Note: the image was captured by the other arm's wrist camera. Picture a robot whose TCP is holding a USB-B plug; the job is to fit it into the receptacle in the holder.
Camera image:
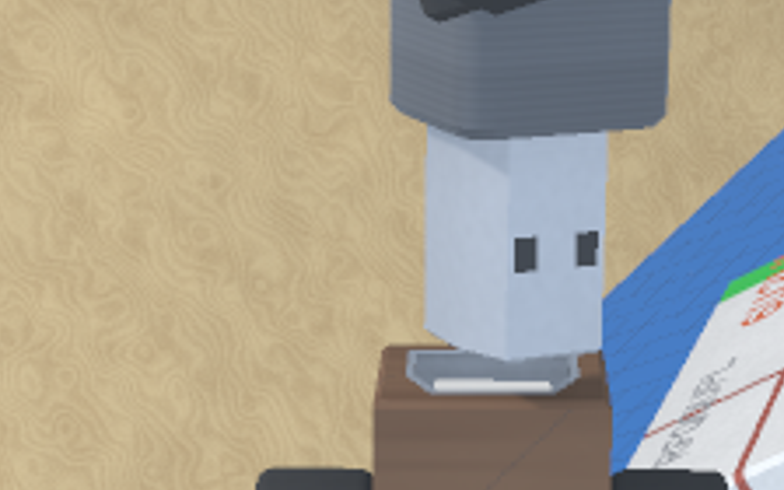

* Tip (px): [521, 341]
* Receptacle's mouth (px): [492, 372]
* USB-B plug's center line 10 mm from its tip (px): [525, 156]
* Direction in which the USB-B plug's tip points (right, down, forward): [-0.02, 0.95, 0.30]
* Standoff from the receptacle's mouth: 2.9 mm
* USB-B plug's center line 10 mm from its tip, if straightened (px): [523, 155]
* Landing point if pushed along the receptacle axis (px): [521, 395]
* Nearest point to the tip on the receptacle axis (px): [492, 320]

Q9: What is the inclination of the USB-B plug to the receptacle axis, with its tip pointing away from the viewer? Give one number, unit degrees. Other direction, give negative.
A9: 0

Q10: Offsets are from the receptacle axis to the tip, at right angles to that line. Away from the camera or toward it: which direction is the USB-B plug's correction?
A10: Away from the camera.

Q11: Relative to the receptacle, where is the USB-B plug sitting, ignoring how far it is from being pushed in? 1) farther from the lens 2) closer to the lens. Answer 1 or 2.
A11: 2

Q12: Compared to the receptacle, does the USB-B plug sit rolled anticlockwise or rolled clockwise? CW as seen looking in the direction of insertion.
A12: Anticlockwise

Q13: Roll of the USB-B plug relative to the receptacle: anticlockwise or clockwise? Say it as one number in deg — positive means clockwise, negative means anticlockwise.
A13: -26

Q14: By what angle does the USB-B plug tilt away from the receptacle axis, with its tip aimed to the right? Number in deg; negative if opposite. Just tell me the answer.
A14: -1
